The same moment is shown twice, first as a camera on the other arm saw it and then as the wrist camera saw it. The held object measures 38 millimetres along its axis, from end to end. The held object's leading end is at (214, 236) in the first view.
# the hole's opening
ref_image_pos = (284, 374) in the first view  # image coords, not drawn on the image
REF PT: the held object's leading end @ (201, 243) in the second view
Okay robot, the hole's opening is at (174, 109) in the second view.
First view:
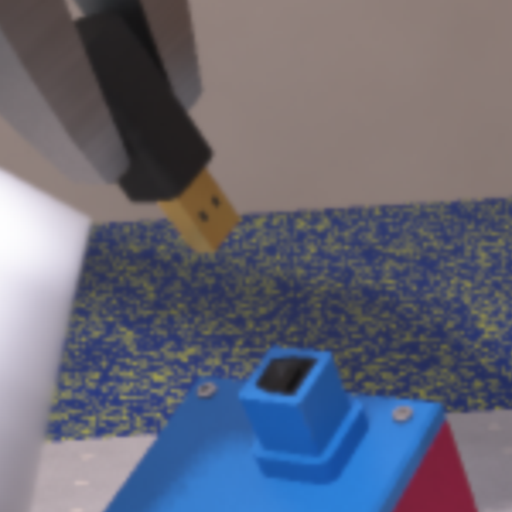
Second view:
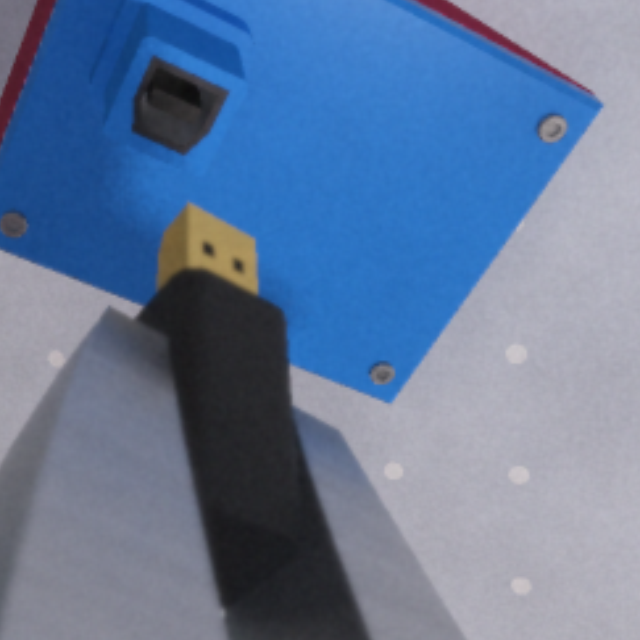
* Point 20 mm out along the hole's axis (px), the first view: (248, 286)
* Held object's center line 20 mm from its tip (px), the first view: (144, 137)
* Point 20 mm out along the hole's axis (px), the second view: (181, 178)
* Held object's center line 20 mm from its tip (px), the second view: (202, 390)
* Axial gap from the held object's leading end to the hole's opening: 31.9 mm
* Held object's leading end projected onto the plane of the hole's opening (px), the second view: (187, 122)
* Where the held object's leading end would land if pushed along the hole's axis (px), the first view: (275, 382)

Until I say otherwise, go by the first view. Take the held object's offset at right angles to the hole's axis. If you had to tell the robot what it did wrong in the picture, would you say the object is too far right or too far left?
I'd say it's too far left.

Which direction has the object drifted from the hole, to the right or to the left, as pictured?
It has drifted to the left.

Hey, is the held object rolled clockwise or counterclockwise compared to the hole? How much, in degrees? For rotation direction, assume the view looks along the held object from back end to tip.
8 degrees clockwise

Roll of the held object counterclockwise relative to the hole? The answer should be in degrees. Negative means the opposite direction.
-8

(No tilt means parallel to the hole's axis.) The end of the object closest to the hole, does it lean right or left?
It leans right.

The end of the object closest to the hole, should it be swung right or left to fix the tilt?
It should be swung left.

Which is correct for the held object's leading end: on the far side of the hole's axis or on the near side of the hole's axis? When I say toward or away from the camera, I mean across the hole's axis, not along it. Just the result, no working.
Near side

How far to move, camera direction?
1.0 mm away from the camera.

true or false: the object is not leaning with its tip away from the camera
true

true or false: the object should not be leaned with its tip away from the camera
false

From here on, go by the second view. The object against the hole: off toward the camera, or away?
away

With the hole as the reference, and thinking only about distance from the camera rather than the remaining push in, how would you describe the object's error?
Further from the camera than the target

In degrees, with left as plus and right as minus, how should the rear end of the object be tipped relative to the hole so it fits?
-4°

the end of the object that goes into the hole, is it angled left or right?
right

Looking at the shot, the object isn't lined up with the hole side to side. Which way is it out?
Right

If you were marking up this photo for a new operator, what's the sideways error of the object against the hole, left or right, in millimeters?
Right, 1.3 mm
